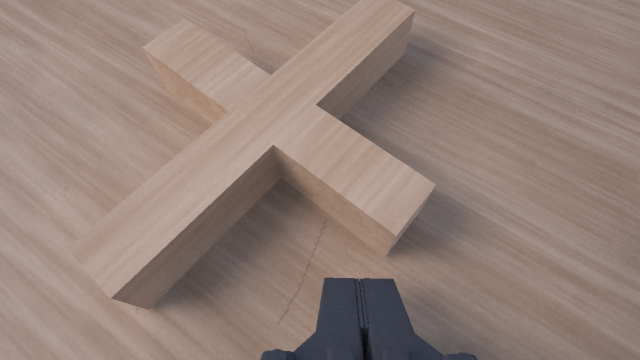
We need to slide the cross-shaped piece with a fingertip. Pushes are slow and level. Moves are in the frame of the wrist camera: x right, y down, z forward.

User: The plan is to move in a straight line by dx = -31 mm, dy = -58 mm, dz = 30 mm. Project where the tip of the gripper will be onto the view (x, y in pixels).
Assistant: (272, 136)

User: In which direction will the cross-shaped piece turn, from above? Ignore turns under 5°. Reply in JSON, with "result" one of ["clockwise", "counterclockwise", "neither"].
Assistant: {"result": "neither"}

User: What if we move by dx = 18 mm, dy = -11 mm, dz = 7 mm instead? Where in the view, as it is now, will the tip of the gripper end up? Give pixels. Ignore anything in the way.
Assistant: (408, 266)
